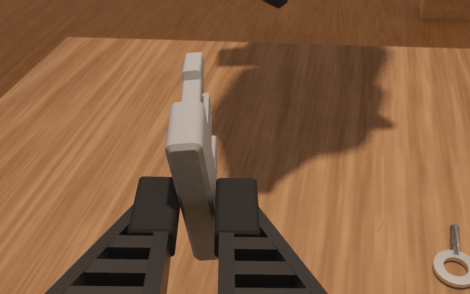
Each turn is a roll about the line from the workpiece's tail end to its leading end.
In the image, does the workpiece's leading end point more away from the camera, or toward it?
Away
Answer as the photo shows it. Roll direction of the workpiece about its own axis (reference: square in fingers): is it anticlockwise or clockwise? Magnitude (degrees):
7 degrees anticlockwise
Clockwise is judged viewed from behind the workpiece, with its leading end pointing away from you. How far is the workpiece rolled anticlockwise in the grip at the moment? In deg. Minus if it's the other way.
7
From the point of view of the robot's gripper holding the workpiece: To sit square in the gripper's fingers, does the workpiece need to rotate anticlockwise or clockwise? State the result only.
Clockwise
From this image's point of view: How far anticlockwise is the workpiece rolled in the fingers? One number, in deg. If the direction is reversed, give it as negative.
7
